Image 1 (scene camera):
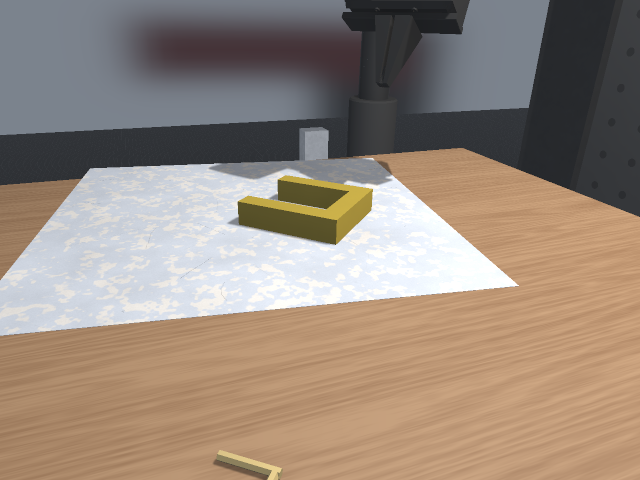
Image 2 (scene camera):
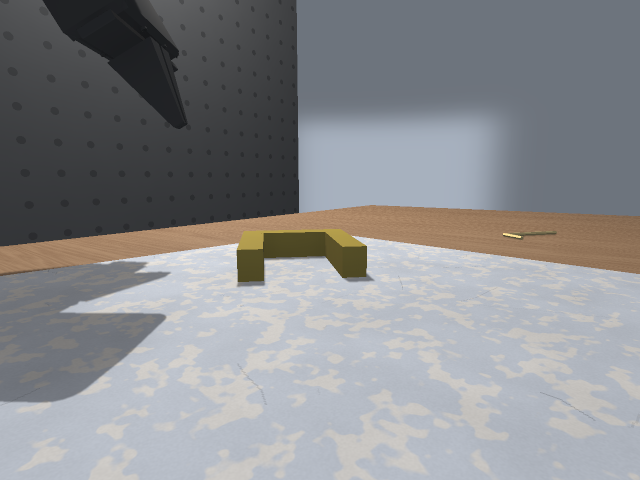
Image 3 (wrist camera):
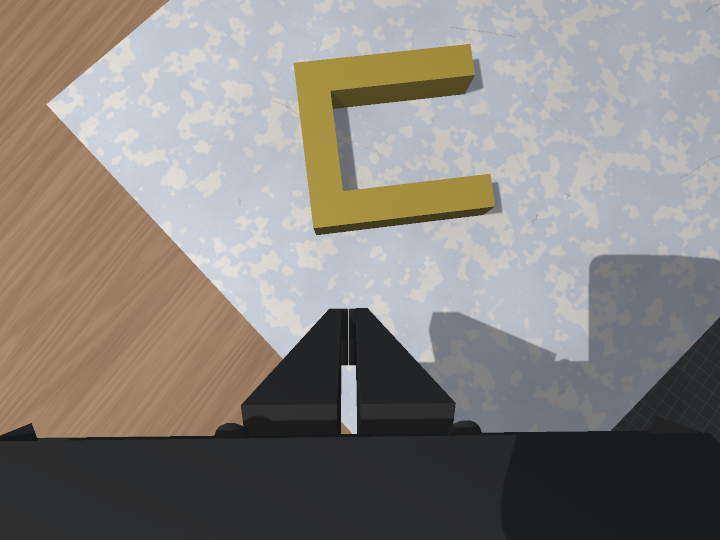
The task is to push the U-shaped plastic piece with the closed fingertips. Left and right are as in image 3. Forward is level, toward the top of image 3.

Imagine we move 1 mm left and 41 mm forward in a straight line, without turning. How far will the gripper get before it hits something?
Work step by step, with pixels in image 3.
Path of the gripper's tip: (348, 320) to (344, 176)
Height above the table: 100 mm to 100 mm
Nothing is in the way.
Answer: All the way
